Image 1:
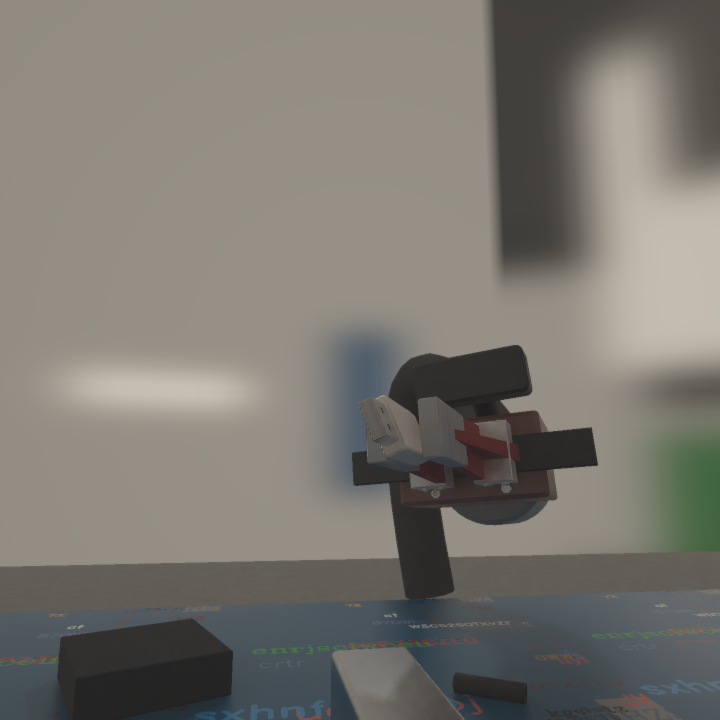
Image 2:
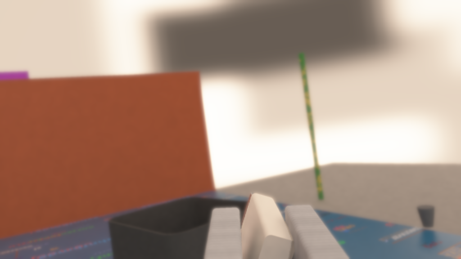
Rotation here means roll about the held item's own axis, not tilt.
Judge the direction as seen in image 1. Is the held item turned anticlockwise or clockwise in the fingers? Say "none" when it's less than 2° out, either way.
anticlockwise
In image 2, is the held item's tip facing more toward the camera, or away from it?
away
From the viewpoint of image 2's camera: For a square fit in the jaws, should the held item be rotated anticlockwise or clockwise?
anticlockwise
